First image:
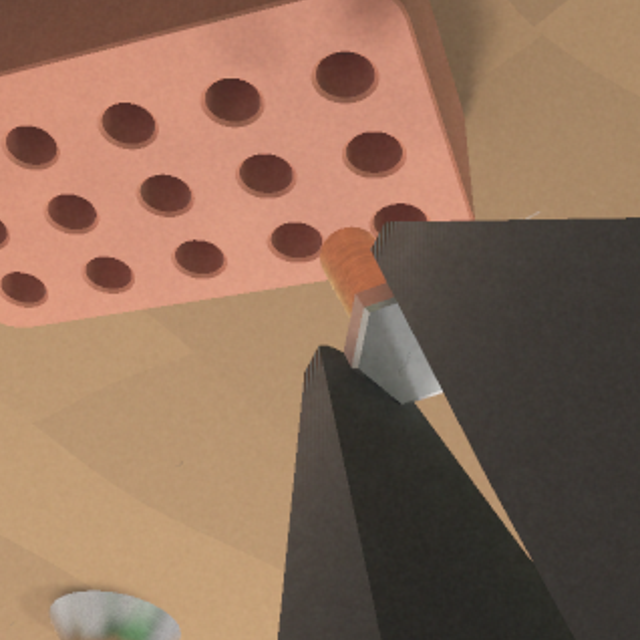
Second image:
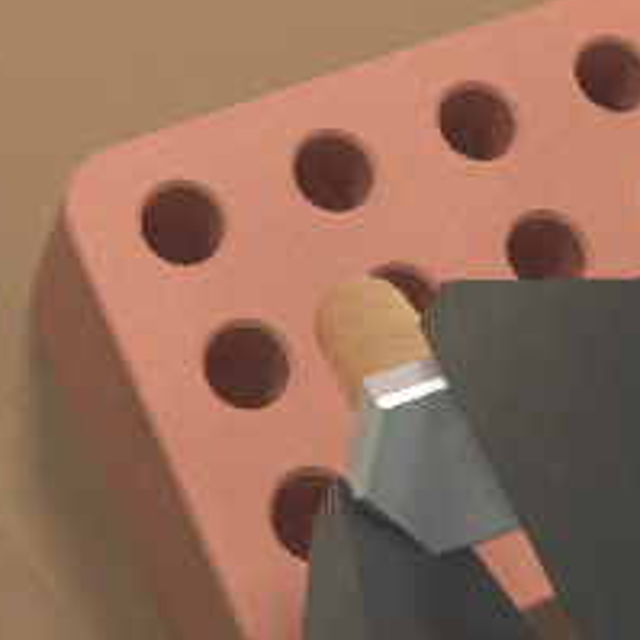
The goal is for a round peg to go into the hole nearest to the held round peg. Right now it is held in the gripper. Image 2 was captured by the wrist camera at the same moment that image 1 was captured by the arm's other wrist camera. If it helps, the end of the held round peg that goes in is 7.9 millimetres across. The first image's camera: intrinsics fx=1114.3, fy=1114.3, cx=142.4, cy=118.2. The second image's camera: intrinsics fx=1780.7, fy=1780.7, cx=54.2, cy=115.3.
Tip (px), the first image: [351, 256]
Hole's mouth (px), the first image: [374, 155]
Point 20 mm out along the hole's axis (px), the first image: [374, 256]
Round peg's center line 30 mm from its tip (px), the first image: [403, 334]
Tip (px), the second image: [362, 323]
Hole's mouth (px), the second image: [248, 365]
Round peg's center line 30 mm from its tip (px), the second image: [439, 444]
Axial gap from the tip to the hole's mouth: 23.8 mm
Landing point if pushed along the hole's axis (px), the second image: [286, 403]
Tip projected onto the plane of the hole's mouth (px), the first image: [352, 135]
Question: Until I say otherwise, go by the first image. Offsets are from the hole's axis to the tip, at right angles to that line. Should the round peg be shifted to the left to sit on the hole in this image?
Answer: No
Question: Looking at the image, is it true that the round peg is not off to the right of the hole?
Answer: Yes
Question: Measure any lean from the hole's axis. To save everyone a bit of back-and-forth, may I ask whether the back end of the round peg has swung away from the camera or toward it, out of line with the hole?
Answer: Toward
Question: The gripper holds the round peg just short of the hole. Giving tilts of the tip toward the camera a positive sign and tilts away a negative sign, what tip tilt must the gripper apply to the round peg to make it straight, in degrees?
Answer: +32°
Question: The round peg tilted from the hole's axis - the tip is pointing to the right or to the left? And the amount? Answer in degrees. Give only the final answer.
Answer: Left, 11 degrees
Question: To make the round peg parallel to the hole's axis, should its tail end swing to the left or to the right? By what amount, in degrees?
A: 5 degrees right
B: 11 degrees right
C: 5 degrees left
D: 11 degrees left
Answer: D
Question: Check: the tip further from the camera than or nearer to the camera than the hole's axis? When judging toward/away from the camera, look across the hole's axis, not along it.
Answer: Nearer
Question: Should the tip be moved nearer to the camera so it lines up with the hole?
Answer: No
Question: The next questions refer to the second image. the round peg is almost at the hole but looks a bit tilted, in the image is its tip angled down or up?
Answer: its tip is angled up.
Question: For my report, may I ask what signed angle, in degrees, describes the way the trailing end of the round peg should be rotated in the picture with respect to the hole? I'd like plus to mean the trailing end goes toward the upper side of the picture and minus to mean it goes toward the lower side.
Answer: +33°
